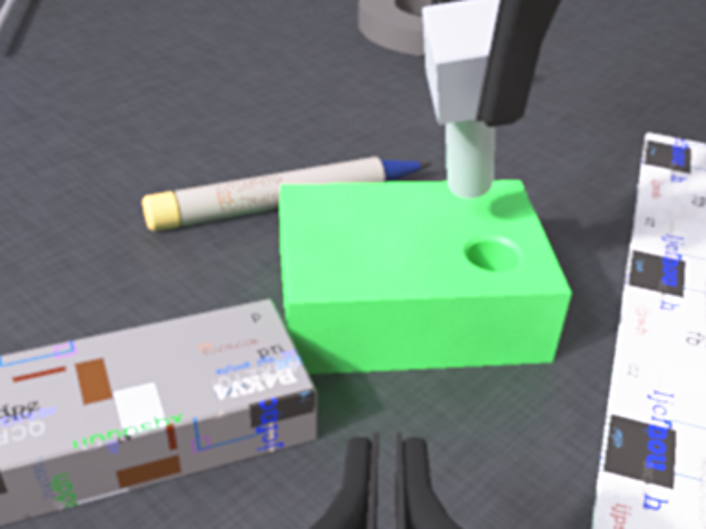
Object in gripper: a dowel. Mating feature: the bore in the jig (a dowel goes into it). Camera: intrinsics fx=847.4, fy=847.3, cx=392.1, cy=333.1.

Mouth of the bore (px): (493, 253)
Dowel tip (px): (470, 181)
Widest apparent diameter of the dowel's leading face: 45 px
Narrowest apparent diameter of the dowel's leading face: 35 px
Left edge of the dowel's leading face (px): (448, 179)
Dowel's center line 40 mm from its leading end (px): (470, 56)
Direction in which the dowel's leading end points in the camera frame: [0.08, 0.51, 0.86]
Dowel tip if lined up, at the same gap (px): (501, 209)
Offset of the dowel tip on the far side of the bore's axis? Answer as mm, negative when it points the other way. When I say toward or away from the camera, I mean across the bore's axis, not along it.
10
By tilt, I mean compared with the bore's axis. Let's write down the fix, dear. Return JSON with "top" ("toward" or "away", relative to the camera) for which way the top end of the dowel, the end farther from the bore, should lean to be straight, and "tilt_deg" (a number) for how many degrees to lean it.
{"top": "away", "tilt_deg": 18}
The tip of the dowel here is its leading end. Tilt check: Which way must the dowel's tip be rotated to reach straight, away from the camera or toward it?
The tip must be rotated 18° toward the camera.
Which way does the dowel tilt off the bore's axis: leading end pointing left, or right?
Right
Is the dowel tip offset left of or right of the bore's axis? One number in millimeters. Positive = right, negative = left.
-9
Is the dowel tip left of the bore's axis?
Yes
